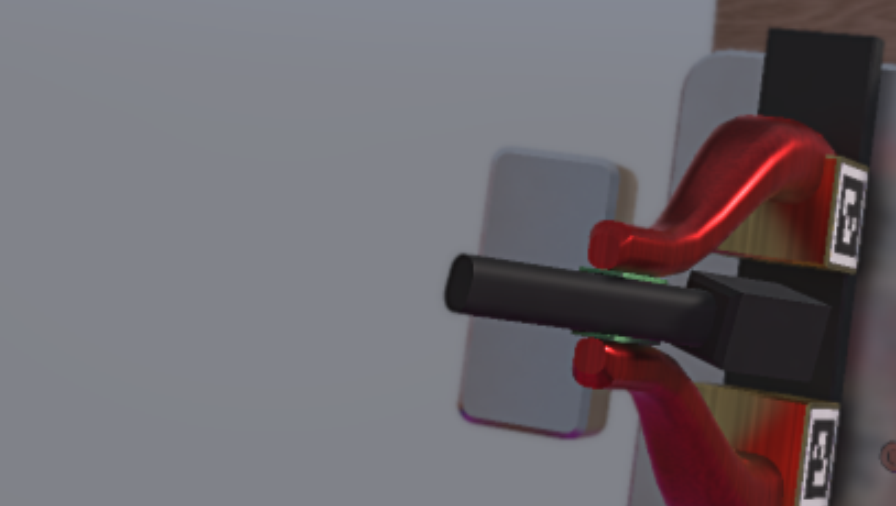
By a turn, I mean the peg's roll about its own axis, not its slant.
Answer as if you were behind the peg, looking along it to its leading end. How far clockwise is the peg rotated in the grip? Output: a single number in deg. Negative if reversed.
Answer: -12
